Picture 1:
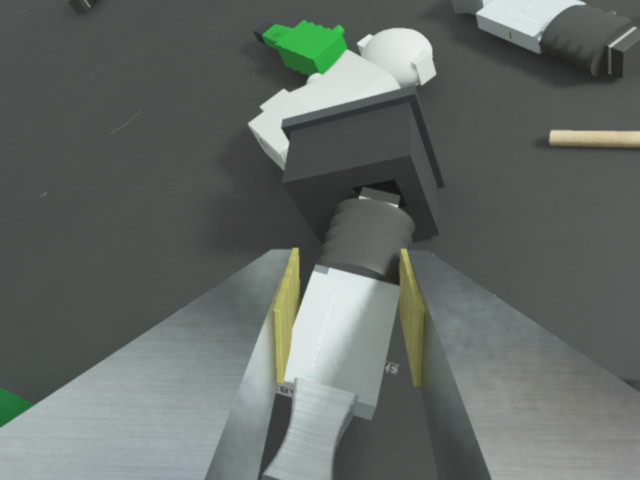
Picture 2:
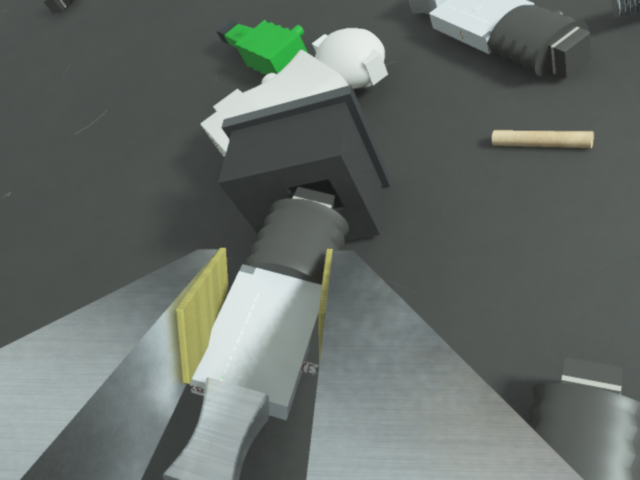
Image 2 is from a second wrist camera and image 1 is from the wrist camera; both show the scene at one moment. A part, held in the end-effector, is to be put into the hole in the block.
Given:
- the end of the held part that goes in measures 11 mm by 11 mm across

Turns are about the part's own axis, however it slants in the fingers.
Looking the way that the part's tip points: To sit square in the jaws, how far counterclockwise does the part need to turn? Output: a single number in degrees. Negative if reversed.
7
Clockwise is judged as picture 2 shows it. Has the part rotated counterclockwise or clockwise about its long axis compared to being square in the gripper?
Clockwise
